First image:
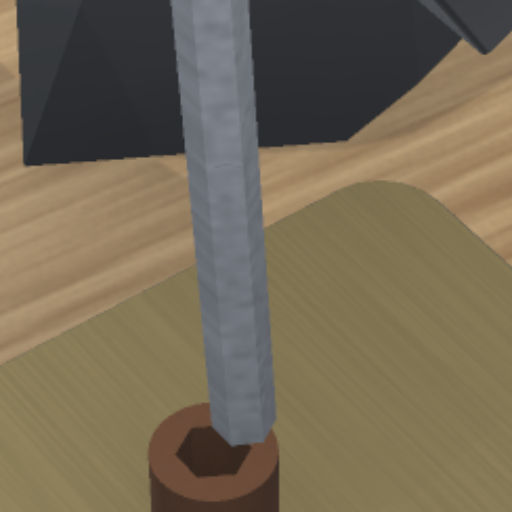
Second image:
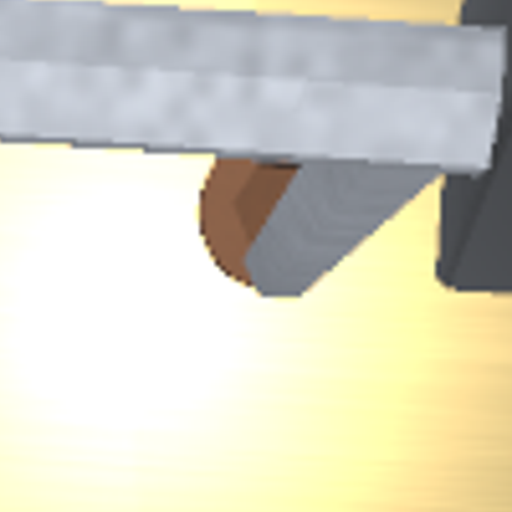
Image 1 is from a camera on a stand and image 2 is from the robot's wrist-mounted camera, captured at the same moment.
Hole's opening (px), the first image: (213, 451)
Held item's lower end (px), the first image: (244, 424)
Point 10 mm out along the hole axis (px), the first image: (210, 357)
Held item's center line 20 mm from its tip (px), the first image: (228, 235)
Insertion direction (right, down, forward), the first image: [-0.03, 0.66, 0.75]
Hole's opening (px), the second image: (278, 206)
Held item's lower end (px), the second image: (281, 262)
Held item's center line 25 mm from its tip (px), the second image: (310, 228)
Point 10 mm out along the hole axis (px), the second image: (287, 199)
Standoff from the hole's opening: 0 mm
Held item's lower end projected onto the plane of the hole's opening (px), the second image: (281, 262)
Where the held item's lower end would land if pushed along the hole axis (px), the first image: (244, 426)
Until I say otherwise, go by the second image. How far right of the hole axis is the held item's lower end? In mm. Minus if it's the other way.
0
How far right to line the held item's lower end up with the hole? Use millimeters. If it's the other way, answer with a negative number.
0
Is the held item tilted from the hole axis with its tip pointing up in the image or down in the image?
Down
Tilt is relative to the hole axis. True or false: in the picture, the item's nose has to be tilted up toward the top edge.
True
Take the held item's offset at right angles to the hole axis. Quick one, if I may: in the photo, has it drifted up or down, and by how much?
Down, 3 mm
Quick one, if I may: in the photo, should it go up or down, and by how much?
Up, 3 mm
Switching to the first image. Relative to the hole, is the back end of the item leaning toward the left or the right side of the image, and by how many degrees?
Toward the left side, 2 degrees
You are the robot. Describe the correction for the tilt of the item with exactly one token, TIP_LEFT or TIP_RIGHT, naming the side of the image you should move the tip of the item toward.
TIP_LEFT
